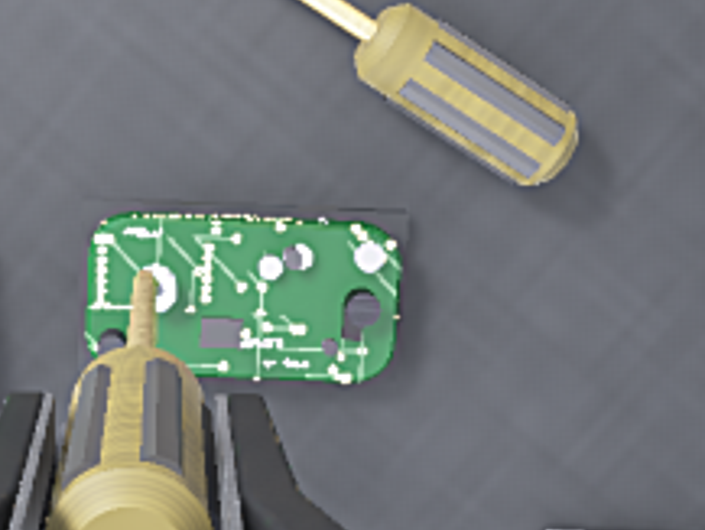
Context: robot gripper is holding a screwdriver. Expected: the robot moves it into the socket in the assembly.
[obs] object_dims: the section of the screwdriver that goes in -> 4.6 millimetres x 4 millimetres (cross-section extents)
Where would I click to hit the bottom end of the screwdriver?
(146, 279)
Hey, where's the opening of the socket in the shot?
(155, 292)
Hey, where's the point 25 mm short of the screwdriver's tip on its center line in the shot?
(143, 317)
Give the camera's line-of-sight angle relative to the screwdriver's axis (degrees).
15
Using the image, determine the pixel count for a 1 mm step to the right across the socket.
4.9
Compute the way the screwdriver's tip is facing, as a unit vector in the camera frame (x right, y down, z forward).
[-0.03, -0.20, 0.98]
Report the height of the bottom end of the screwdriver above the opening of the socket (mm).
23.6
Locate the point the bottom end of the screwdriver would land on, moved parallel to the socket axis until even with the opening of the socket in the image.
(148, 249)
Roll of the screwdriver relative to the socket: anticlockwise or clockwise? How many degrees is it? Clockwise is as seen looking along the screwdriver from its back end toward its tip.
Hard to tell from this view: probably between 27° clockwise and 8° anticlockwise. I'd look again from closer, or from another side.
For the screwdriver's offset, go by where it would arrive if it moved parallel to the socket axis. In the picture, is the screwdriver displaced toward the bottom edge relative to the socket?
No
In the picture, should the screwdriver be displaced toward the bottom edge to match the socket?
Yes
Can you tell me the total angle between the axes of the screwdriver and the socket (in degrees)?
0
